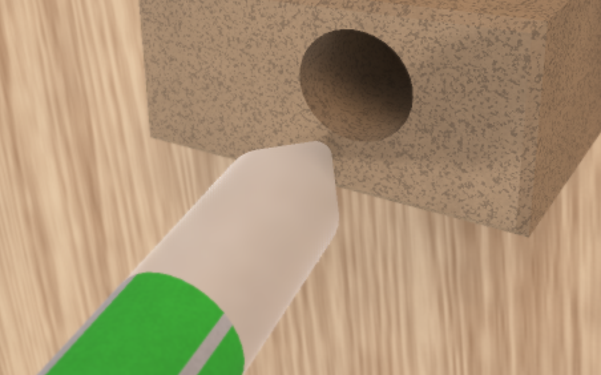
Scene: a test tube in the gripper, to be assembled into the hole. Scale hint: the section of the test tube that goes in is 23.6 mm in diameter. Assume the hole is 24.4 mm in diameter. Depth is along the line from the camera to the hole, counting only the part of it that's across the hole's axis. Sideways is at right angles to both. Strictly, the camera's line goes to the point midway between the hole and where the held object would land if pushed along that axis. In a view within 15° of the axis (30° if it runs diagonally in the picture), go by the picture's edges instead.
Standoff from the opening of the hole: 0.0026 m
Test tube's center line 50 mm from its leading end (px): x=213, y=287
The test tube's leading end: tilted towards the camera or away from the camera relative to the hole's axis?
Away
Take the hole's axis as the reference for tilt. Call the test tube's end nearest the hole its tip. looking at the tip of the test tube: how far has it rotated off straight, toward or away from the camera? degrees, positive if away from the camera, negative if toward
+3°
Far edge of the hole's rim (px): x=316, y=117
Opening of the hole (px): x=353, y=86
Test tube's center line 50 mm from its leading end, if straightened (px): x=181, y=267
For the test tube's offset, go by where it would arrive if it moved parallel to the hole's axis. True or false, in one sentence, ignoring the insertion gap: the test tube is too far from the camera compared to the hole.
True, it is too far from the camera.
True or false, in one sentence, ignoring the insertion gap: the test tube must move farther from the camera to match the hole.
False, it must not move farther from the camera.
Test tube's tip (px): x=318, y=153
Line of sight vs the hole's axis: 33°
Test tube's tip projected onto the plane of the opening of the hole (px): x=324, y=148
